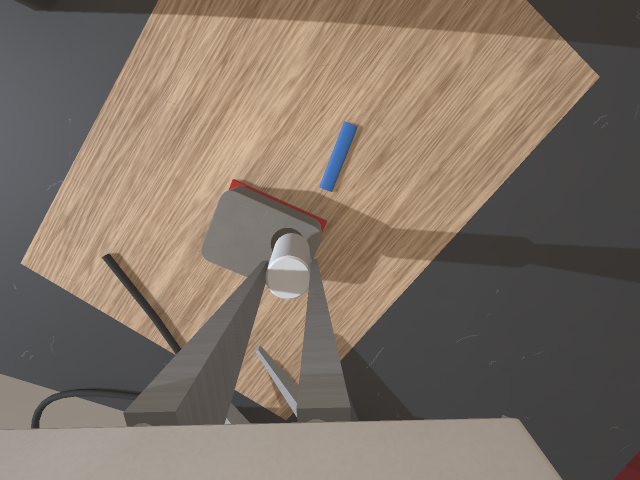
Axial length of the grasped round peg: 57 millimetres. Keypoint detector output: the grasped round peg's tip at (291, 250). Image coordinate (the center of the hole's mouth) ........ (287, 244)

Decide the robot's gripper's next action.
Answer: Tilt the grasped round peg's rear end 3 degrees farther from the camera, pivoting on its tip. Shift the grasped round peg 3.8 mm left. Then slide it straight in.
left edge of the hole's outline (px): (271, 240)
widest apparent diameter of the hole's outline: 34 px
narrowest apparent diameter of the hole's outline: 32 px
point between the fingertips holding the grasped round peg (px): (290, 264)
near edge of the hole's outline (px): (291, 228)
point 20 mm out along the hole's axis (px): (285, 252)
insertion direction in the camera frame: [0.00, -0.29, 0.96]
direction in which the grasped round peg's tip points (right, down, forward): [-0.04, -0.25, 0.97]

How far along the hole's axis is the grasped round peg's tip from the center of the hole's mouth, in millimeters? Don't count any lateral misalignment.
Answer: Hard to tell at this size: roughly 0 to 18 mm. A closer look would help.
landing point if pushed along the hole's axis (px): (292, 245)
